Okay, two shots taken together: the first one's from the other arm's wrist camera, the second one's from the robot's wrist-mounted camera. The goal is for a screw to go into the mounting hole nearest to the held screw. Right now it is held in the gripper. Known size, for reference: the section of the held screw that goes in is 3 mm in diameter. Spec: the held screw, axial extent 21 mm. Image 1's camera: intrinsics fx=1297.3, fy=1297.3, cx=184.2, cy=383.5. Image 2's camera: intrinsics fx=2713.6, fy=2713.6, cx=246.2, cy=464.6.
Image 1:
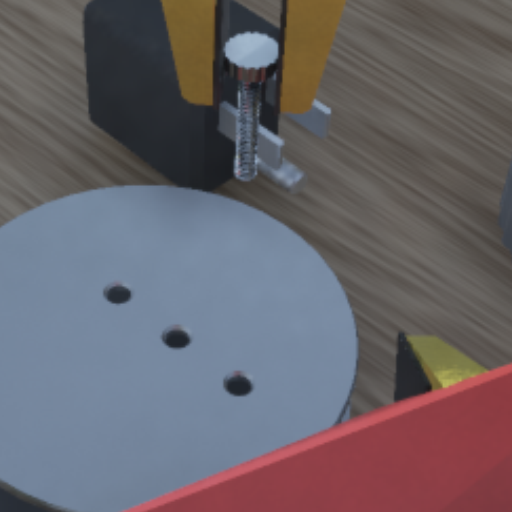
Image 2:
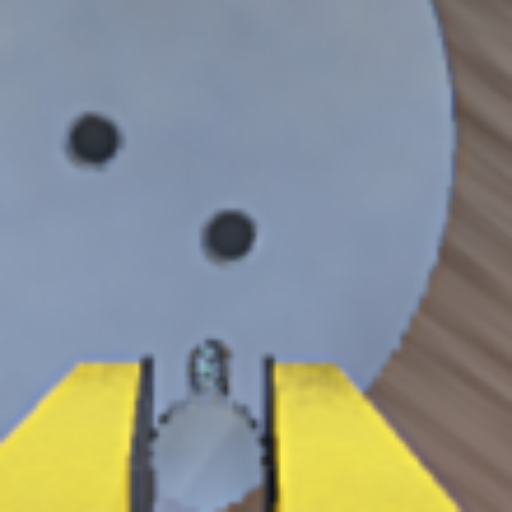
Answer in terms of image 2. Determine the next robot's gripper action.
Move the screw 1.1 mm right and 2.9 mm down in the image. Then guide it straight in.

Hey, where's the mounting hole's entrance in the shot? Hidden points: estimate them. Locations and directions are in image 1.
[239, 383]

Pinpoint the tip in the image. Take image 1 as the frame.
[245, 174]

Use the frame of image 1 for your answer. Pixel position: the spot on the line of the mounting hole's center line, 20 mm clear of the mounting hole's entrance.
[244, 302]

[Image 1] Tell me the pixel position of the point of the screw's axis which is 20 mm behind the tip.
[251, 57]

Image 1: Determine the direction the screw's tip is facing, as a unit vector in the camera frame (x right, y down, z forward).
[0.00, 0.61, 0.79]

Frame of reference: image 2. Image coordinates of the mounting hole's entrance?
[230, 239]

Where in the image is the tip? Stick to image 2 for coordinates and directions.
[210, 357]

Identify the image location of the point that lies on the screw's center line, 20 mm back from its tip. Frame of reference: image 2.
[206, 451]

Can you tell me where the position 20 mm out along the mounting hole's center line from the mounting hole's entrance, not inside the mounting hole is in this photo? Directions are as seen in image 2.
[229, 304]

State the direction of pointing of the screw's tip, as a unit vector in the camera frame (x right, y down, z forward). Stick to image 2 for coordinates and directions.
[0.00, -0.33, 0.94]

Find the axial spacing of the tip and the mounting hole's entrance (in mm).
43.5 mm

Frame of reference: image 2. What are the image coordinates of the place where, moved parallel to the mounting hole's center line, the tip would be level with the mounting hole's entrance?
[217, 206]

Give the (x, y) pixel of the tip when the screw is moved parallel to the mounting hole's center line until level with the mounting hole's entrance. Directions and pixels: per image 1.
[234, 369]

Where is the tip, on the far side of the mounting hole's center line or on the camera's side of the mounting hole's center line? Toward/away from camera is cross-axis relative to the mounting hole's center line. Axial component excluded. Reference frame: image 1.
Far side
